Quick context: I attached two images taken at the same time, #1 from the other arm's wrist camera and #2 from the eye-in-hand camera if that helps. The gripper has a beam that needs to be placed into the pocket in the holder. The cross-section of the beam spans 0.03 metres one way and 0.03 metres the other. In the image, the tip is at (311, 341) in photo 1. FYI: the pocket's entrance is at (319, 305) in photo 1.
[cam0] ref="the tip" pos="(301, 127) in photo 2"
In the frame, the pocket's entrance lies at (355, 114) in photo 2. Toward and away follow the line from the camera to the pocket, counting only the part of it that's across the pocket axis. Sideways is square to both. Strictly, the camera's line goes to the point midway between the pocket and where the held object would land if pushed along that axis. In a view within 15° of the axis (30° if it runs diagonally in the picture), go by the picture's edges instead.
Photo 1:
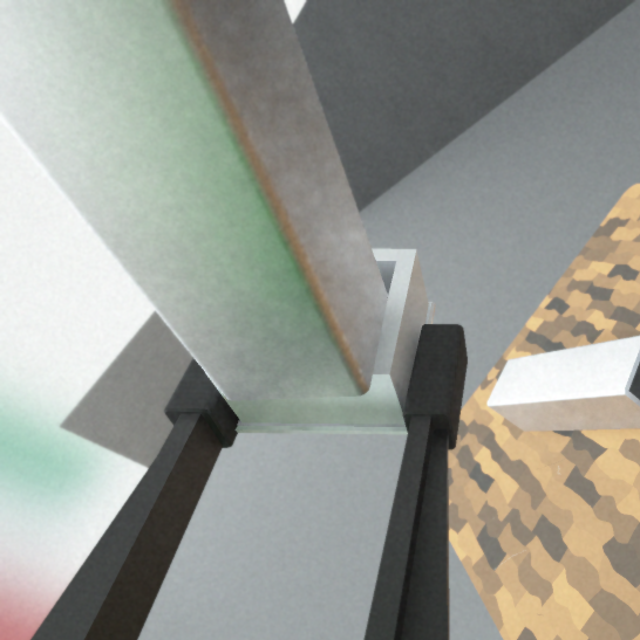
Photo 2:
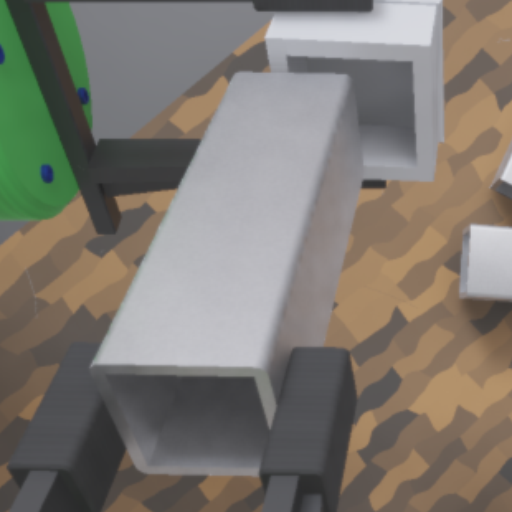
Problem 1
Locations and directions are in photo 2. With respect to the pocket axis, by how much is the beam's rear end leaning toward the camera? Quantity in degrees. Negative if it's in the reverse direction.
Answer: 2
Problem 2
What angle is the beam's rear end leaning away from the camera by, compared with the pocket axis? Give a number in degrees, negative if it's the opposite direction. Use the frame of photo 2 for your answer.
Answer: -2
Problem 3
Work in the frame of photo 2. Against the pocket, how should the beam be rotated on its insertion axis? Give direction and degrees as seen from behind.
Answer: Clockwise 2°
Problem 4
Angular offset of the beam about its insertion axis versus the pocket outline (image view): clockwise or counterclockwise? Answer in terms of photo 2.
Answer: counterclockwise
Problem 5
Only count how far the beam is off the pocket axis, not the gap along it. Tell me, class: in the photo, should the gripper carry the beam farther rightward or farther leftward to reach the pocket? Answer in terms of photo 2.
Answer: It should carry it farther rightward.
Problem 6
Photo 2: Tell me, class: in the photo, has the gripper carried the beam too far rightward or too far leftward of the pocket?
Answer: It has carried it too far leftward.
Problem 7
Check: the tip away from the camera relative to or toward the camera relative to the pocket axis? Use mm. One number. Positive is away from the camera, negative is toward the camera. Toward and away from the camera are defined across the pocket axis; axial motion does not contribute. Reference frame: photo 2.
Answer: 7
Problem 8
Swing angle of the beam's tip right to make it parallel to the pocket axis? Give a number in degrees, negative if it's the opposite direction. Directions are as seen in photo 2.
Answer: -1
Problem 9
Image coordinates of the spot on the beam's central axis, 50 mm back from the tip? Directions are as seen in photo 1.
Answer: (204, 143)
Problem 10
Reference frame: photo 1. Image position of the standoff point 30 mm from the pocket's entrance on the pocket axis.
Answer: (276, 204)
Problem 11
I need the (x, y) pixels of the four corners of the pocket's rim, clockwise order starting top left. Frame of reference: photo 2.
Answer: (286, 55), (412, 61), (417, 167), (302, 162)
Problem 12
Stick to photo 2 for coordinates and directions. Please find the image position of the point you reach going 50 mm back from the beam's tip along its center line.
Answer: (260, 246)
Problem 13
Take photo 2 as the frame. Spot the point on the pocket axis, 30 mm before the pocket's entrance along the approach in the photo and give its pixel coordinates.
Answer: (338, 183)
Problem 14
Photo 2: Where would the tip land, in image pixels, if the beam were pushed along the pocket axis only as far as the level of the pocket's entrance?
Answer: (303, 120)
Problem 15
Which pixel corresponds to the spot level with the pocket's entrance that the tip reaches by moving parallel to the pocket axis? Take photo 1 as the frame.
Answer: (315, 350)
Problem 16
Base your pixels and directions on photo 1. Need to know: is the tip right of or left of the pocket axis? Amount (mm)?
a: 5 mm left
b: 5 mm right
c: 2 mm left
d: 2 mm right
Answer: a
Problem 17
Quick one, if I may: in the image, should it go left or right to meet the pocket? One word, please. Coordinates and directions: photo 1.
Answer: right
